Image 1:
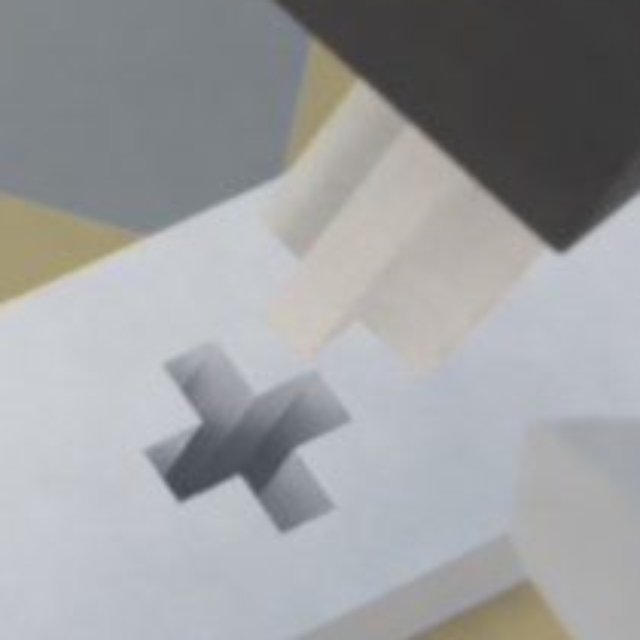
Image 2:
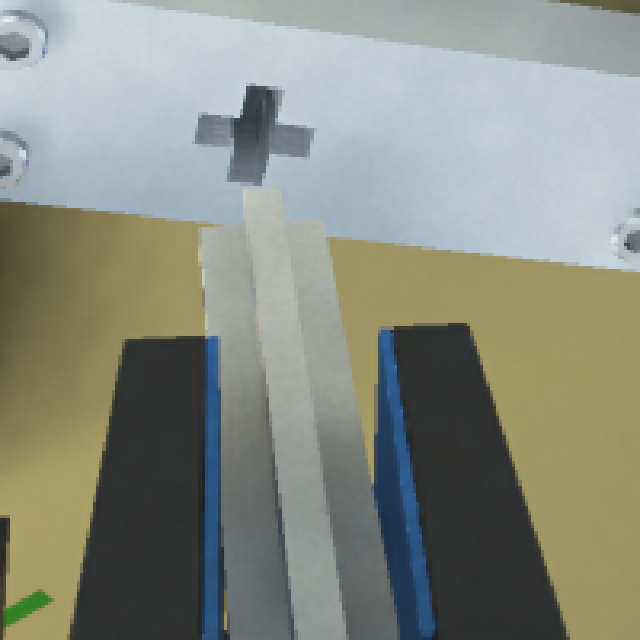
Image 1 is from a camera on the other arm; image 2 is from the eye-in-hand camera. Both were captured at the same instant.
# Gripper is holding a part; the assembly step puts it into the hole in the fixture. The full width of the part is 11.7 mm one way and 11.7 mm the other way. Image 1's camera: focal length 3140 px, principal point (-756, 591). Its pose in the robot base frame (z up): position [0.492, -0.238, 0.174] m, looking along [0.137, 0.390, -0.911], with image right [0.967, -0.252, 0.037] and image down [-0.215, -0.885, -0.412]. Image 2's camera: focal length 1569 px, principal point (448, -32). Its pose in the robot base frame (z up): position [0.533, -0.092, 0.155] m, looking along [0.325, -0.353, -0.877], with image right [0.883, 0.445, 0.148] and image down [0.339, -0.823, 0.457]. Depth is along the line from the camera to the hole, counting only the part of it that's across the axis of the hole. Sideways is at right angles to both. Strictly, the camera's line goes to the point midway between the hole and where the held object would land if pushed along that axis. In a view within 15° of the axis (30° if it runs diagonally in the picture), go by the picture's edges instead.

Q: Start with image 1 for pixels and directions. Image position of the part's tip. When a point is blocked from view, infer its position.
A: (351, 285)

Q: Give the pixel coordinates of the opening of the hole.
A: (248, 435)

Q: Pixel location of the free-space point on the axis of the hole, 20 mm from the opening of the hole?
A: (375, 258)

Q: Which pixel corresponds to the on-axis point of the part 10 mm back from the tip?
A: (434, 186)

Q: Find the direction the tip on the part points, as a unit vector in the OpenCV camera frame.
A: [-0.09, 0.40, 0.91]

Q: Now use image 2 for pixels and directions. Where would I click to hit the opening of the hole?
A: (254, 136)

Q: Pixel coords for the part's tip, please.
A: (261, 232)

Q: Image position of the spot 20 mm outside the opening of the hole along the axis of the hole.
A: (263, 253)

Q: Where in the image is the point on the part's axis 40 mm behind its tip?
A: (305, 575)

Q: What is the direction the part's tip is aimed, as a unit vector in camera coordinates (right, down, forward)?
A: [-0.18, -0.49, 0.85]

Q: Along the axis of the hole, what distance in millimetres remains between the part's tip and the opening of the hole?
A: 17.0 mm

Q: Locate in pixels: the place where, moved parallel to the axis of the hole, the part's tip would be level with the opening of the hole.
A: (254, 134)

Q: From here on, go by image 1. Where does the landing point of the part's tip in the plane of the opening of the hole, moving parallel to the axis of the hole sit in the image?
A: (245, 434)

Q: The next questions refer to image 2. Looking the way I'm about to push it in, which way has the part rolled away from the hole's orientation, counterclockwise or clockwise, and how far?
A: Counterclockwise, 11°.

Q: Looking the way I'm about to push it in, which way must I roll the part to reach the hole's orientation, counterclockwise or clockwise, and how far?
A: Clockwise, 11°.

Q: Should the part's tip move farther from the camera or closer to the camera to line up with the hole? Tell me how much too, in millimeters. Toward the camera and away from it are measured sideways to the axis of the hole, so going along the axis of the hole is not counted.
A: farther, 0.1 mm

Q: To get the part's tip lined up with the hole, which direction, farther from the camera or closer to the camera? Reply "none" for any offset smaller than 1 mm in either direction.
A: none

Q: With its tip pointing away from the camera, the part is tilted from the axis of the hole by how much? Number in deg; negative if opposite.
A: -2

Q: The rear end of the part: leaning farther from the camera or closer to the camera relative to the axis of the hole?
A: farther
